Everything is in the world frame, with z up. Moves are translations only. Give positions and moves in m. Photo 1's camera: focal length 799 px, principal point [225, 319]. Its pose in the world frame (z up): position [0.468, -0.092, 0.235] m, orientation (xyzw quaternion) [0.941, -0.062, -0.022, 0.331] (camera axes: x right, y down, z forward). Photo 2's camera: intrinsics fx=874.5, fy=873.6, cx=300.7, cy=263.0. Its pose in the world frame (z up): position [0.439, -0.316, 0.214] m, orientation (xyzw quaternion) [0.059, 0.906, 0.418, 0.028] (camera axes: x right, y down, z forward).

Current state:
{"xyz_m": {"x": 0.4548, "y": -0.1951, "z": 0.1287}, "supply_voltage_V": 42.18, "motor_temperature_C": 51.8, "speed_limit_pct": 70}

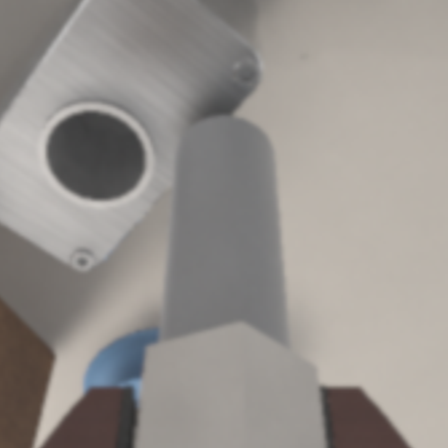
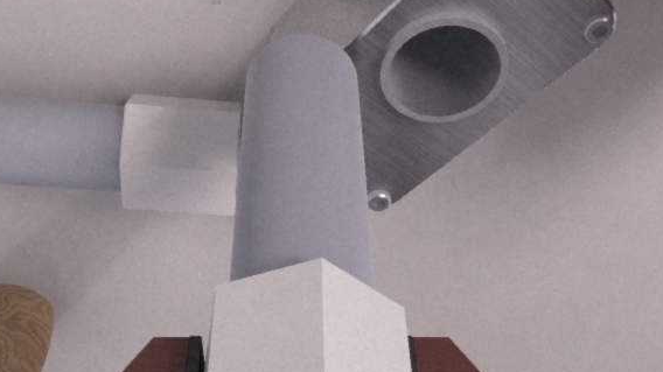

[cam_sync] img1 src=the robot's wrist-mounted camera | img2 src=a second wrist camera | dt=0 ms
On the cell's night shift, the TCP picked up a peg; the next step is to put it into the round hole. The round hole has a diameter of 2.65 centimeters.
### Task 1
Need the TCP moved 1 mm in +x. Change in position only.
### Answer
{"x": 0.0010, "y": 0.0000, "z": 0.0000}

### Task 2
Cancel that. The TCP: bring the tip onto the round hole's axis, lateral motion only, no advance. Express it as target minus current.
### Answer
{"x": -0.0335, "y": 0.0035, "z": 0.0000}
